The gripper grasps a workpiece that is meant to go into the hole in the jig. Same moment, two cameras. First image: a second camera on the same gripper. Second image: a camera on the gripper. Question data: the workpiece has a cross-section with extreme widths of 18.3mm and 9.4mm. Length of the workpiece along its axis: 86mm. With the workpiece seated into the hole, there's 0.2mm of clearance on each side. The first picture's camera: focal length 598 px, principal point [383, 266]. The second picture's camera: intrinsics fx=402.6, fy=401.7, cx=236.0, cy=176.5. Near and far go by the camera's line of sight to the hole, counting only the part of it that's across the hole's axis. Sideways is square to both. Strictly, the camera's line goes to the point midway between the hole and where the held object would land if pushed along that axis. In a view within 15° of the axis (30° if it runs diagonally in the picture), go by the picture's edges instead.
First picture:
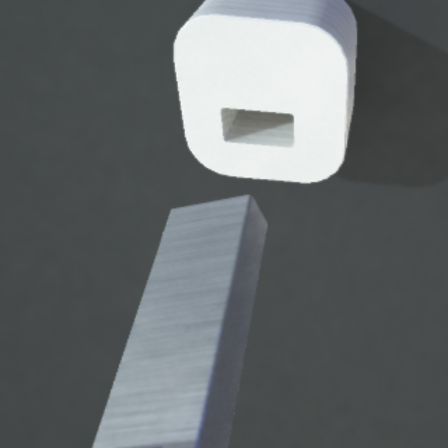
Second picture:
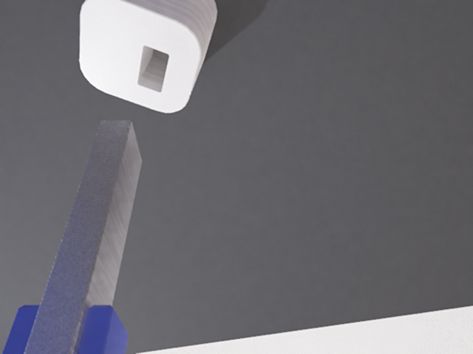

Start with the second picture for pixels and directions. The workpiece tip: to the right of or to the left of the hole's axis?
Right

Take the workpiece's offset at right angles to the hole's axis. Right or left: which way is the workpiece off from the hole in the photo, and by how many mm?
Right, 1.8 mm

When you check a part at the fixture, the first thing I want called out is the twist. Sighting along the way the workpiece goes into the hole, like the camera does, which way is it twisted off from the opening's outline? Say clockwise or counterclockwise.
counterclockwise

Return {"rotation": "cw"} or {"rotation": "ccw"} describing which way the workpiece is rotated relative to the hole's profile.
{"rotation": "ccw"}

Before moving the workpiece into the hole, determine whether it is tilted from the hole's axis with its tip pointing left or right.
Left

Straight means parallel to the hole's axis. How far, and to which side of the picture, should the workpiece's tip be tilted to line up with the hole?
8° to the right
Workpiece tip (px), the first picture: [220, 214]
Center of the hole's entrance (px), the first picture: [258, 128]
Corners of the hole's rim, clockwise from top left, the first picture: [220, 107], [293, 113], [294, 148], [223, 141]
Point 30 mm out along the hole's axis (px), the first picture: [231, 192]
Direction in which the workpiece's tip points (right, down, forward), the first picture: [0.00, -0.76, 0.65]
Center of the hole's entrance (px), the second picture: [152, 70]
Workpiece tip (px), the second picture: [122, 140]
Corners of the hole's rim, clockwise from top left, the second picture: [143, 44], [169, 54], [161, 93], [136, 84]
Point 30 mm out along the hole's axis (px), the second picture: [124, 123]
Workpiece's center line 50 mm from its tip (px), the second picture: [83, 289]
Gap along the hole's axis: 36.1 mm
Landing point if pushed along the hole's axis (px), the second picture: [156, 73]
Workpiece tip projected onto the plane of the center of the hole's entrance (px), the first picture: [254, 133]
